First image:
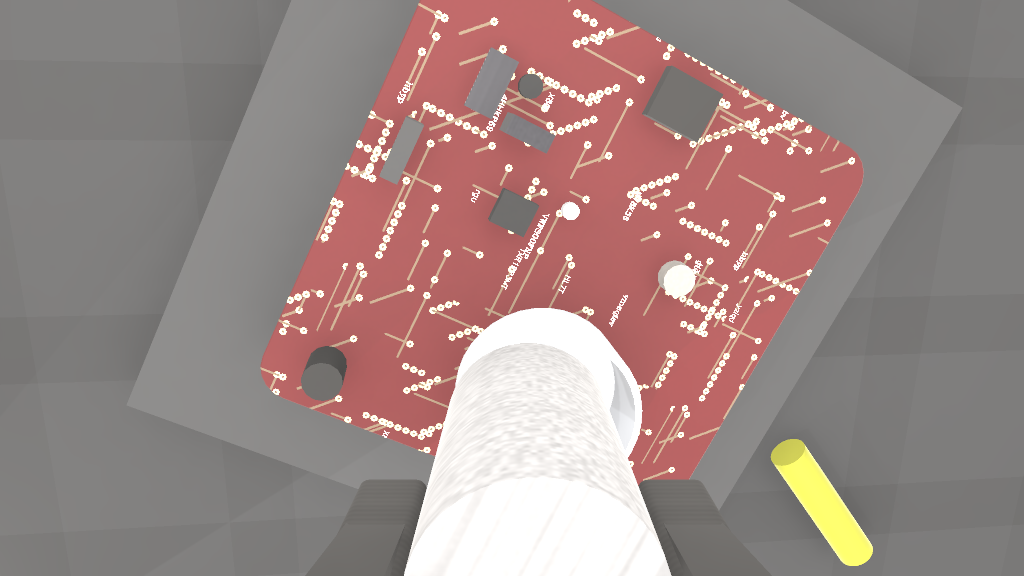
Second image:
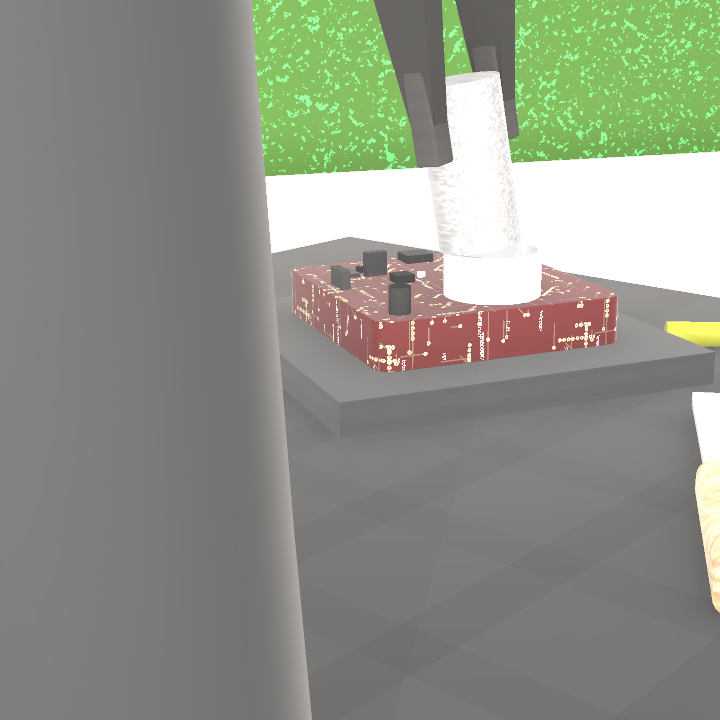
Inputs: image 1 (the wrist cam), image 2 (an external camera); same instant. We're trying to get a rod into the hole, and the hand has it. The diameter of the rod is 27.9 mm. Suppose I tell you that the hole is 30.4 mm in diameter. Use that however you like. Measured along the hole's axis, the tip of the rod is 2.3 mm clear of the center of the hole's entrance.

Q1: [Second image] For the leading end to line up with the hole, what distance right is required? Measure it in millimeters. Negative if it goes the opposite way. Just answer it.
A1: 4.2
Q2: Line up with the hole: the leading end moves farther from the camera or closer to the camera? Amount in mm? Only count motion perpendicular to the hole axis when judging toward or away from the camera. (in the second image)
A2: Farther, 3.0 mm
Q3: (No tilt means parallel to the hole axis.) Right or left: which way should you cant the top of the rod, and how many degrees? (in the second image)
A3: Right, 8.9 degrees
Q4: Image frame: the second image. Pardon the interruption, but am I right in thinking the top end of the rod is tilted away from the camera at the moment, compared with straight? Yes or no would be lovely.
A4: No
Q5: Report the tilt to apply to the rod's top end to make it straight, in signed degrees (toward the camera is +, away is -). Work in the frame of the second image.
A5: -2.6°
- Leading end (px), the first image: (527, 420)
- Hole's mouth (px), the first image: (552, 421)
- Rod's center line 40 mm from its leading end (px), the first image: (533, 533)
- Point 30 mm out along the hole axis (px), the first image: (590, 514)
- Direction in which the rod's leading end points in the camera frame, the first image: [0.00, -0.18, 0.98]
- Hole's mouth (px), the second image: (492, 248)
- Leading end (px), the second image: (480, 243)
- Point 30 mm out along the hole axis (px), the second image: (494, 159)
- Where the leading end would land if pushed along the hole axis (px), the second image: (480, 250)
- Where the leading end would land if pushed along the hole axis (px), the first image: (525, 414)
